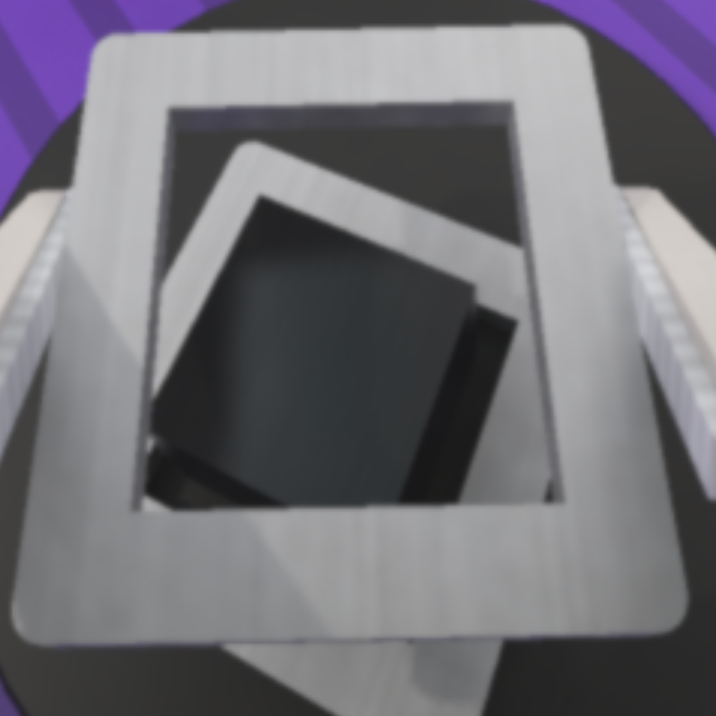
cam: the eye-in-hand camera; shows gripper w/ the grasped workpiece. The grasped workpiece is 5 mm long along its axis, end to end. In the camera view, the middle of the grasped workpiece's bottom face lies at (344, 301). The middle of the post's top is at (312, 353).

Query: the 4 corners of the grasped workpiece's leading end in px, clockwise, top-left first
(105, 60), (575, 50), (676, 636), (24, 648)

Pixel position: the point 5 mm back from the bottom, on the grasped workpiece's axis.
(343, 283)

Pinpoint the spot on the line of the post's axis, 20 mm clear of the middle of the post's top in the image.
(283, 278)

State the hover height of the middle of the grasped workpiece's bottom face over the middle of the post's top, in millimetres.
13.1

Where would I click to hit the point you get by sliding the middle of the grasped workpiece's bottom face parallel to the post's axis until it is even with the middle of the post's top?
(357, 348)

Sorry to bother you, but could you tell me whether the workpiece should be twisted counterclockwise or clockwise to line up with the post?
Clockwise

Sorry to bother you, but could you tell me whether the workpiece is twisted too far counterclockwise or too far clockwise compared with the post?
Counterclockwise

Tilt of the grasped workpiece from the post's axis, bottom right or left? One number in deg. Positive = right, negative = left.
-4

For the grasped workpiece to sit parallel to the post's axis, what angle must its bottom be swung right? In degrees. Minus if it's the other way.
4

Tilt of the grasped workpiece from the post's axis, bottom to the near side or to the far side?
Far side

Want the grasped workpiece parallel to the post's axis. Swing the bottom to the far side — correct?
No

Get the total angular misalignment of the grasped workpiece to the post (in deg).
5
